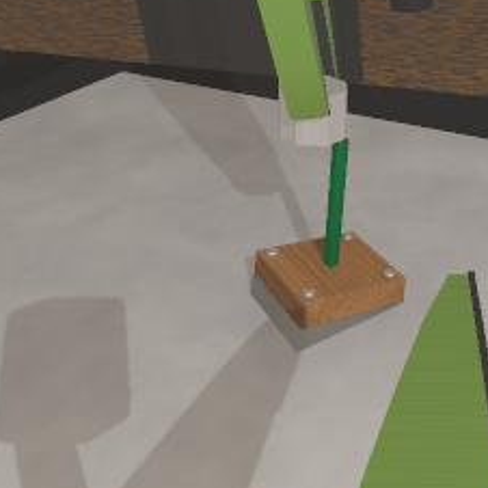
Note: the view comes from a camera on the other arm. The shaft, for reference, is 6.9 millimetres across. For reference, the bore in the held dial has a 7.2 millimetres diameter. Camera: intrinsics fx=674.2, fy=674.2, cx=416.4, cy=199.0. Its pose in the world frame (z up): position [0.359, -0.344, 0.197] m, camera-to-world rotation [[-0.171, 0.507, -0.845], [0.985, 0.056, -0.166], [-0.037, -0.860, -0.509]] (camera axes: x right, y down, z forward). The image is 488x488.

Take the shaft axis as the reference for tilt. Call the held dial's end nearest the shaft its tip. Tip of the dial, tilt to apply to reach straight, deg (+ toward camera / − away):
4°
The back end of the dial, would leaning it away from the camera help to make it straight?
Yes
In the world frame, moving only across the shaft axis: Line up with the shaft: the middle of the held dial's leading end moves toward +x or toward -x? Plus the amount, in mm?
Hard to tell from this view: somewhere between 9.0 mm -x and 1.0 mm +x. I'd look again from closer, or from another side.
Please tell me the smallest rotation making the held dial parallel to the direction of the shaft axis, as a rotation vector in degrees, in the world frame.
[-1, -4, 0]
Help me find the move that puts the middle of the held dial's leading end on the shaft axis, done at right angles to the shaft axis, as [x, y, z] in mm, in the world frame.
[-2.2, 11.6, -1.9]
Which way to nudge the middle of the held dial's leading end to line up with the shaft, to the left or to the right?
Right
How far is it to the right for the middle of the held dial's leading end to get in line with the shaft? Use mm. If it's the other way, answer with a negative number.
+11.9
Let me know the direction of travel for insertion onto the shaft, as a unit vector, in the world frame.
[0.13, -0.14, -0.98]
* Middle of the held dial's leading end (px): [312, 133]
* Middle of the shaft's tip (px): [340, 139]
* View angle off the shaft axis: 70 degrees
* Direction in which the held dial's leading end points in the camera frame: [-0.09, 0.88, 0.48]
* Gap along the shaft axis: 1.2 mm
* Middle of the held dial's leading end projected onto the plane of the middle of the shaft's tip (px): [312, 136]
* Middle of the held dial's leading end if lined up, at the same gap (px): [340, 136]
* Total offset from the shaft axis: 11.9 mm
